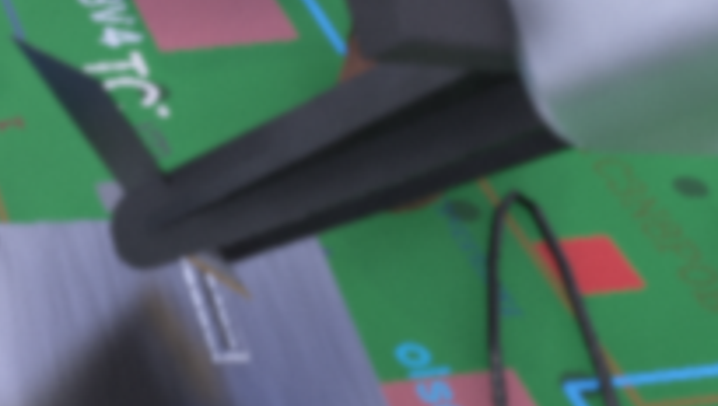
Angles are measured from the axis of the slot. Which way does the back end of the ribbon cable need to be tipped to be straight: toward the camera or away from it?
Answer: The back end needs to be tipped away from the camera.
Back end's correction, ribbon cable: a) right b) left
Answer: a
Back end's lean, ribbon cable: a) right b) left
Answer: b
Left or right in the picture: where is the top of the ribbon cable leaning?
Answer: Left
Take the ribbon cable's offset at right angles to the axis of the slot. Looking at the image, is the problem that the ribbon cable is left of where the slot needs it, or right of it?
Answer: It's left of it.
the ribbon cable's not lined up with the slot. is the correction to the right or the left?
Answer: to the right
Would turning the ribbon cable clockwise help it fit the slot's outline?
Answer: Yes.
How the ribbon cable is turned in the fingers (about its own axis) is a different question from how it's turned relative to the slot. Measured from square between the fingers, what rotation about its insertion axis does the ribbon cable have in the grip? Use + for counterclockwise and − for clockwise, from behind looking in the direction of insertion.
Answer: -19.4°
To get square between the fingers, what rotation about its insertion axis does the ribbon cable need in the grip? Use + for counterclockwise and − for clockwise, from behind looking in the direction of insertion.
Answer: 19.4°
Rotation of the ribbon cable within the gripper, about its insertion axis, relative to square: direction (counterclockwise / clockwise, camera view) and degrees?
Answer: clockwise, 19.4°
